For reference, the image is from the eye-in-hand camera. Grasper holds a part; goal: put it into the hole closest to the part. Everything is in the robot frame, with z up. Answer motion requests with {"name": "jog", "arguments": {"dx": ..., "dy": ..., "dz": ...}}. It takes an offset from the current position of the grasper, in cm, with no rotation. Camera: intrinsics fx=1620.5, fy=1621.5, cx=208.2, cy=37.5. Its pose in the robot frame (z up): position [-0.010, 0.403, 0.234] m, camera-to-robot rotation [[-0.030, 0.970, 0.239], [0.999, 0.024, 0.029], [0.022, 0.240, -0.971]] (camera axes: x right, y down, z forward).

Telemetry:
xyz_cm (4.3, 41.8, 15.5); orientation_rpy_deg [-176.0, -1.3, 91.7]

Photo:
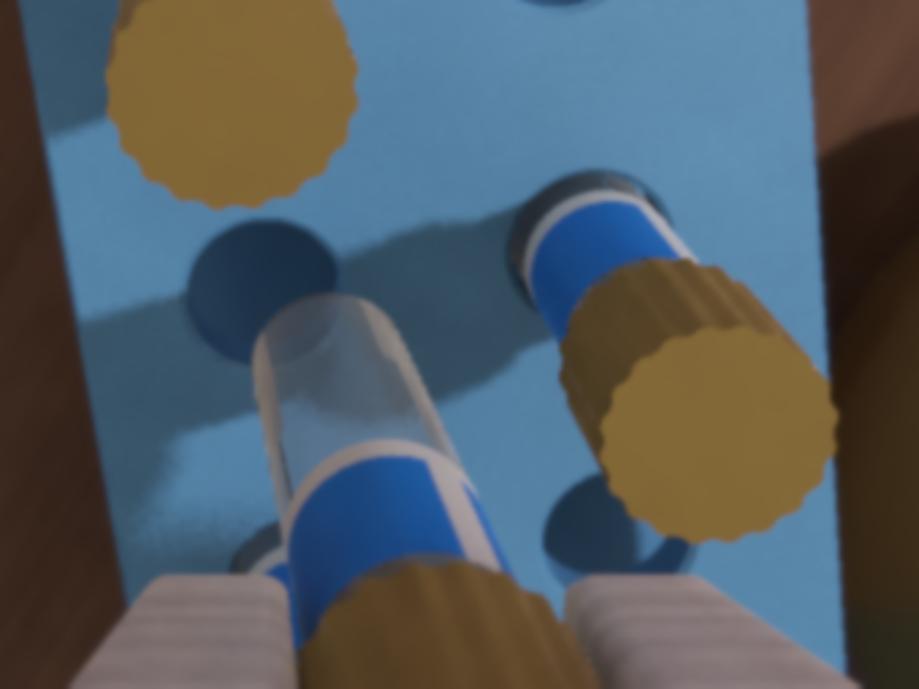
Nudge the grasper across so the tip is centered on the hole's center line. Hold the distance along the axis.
{"name": "jog", "arguments": {"dx": -0.2, "dy": -0.5, "dz": 0.0}}
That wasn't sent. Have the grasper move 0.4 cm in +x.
{"name": "jog", "arguments": {"dx": 0.4, "dy": 0.0, "dz": 0.0}}
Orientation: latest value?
[-176.0, -1.3, 91.7]
